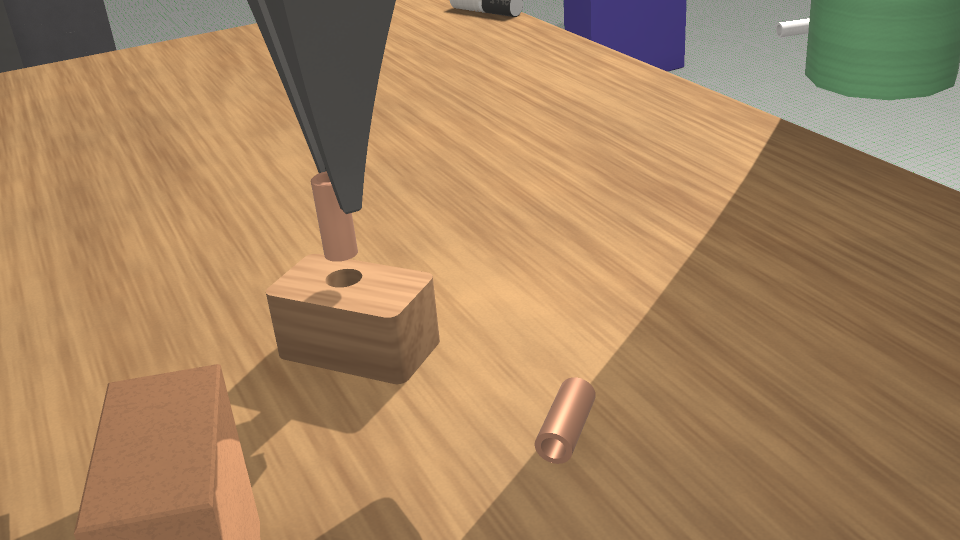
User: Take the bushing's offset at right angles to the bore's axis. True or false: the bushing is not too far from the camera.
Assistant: True

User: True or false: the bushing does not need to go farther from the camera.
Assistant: False

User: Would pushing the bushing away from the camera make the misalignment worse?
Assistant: No
